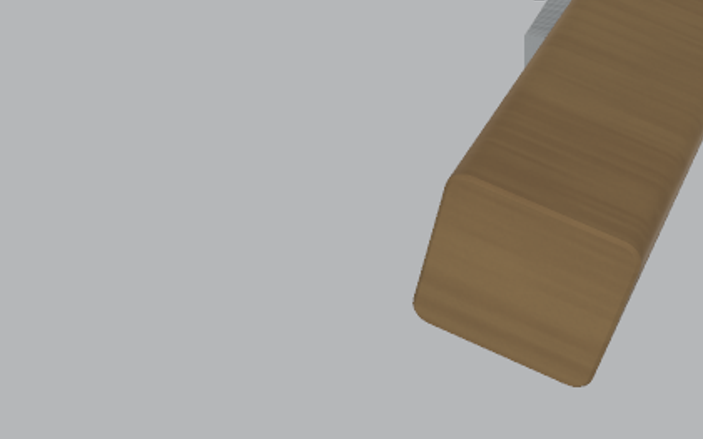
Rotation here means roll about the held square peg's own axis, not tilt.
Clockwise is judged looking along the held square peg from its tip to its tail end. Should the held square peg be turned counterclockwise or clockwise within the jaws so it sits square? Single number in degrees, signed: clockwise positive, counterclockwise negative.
-16
